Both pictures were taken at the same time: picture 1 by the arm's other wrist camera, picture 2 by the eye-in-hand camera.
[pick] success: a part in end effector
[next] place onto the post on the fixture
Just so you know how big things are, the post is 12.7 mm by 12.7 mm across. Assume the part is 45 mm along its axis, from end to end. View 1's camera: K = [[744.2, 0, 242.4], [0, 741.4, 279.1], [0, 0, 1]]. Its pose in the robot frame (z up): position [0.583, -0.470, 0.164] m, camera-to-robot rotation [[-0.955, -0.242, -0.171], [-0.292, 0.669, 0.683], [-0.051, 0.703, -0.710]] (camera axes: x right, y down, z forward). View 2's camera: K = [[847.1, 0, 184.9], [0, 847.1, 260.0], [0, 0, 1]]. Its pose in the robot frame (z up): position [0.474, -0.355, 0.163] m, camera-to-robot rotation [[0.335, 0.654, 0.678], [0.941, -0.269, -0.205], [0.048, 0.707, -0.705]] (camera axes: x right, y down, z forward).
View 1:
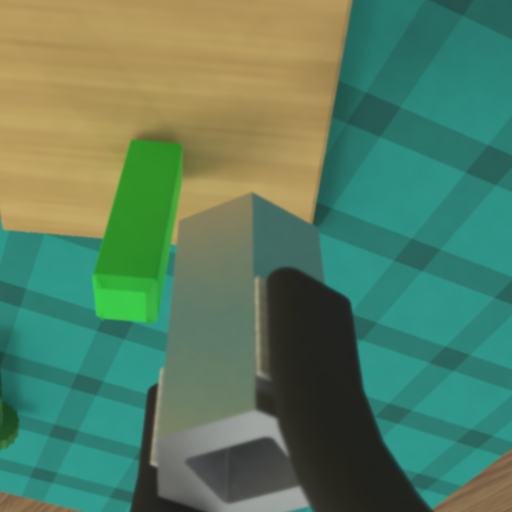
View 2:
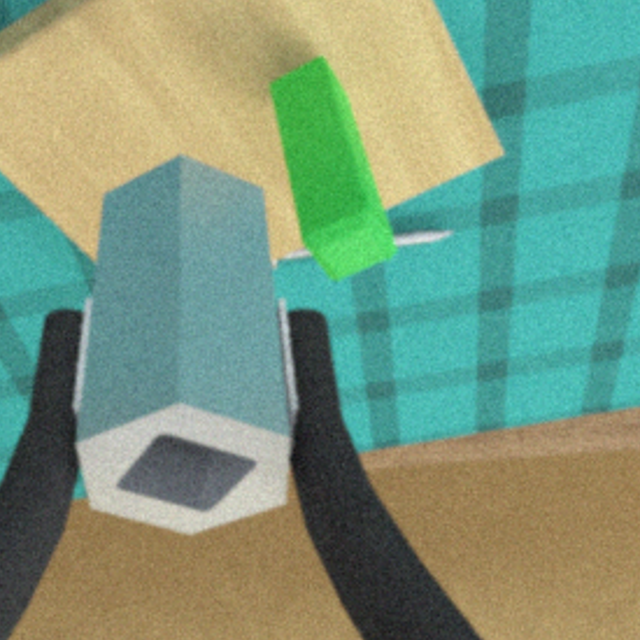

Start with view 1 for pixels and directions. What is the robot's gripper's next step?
Tilt the part's rear end 3° left, pivoting on its leading end. Turn it 30° clockwise, as seen from its rear end. Move the part 0.021 m left and 0.021 m to the far side. Then guide it straight on.
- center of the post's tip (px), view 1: (124, 305)
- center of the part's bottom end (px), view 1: (246, 253)
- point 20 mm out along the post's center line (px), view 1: (105, 386)
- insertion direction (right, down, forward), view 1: [0.05, -0.70, 0.71]
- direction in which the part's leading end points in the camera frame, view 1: [0.00, -0.69, 0.73]
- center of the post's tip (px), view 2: (352, 254)
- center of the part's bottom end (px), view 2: (185, 224)
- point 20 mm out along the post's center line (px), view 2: (376, 347)
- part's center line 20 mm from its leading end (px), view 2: (185, 318)
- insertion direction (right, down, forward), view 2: [-0.05, -0.71, 0.71]
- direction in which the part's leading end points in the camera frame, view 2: [0.00, -0.69, 0.73]
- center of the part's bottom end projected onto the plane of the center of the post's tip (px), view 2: (185, 217)
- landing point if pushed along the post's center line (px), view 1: (246, 247)

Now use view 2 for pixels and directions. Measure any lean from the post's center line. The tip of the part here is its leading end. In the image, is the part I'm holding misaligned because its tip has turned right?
Yes

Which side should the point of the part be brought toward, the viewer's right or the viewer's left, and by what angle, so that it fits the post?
The viewer's left, 2°

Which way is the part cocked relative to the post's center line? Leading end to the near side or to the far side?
far side

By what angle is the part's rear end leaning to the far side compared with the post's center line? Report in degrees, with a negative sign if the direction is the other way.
-2
